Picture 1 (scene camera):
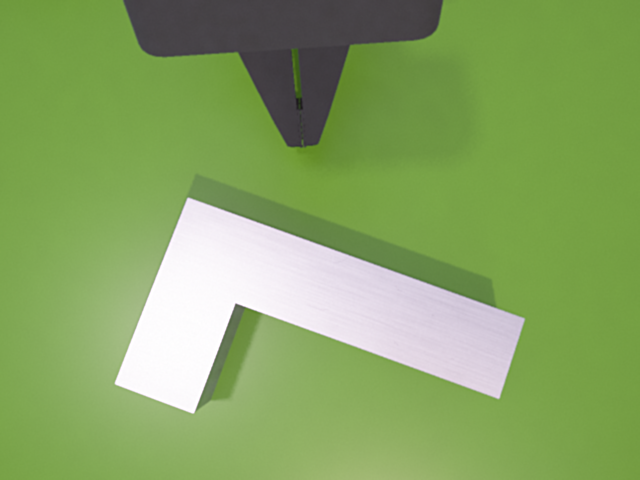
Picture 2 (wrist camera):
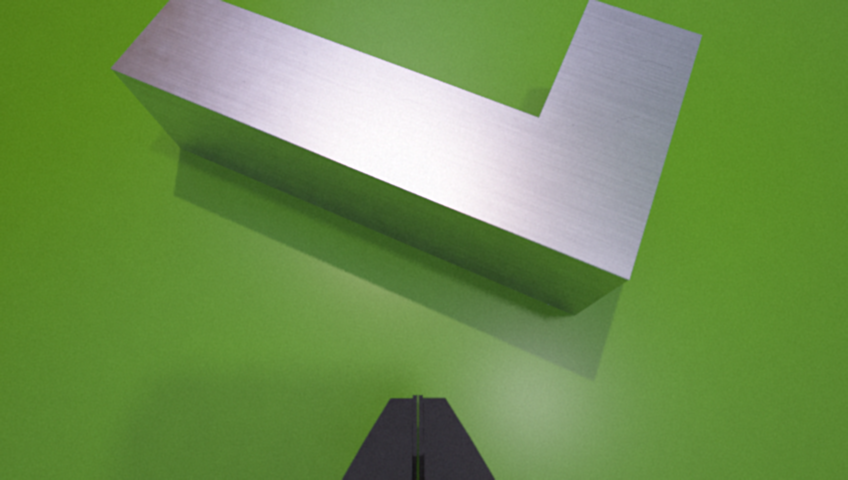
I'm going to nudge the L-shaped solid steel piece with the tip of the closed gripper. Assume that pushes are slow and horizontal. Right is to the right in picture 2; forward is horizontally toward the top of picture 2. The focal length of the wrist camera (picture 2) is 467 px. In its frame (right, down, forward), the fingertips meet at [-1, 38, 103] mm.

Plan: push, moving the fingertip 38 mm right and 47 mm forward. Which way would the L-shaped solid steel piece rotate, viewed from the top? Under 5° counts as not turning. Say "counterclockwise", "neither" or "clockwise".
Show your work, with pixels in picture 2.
The push goes from [417, 411] to [566, 217].
In picture 2, it goes mostly up.
The center of mass is at [436, 145]. Projected to the push's height, it's at [435, 159].
The push's line passes right of the center of mass.
Pushing up, right of the center of mass, turns it counterclockwise.
Answer: counterclockwise

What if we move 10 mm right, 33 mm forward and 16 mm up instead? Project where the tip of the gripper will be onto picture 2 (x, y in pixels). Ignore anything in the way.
[465, 247]

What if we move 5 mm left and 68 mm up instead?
[363, 398]

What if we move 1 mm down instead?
[417, 412]

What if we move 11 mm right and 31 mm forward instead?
[463, 277]

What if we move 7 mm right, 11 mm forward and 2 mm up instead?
[448, 359]

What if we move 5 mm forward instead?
[417, 389]
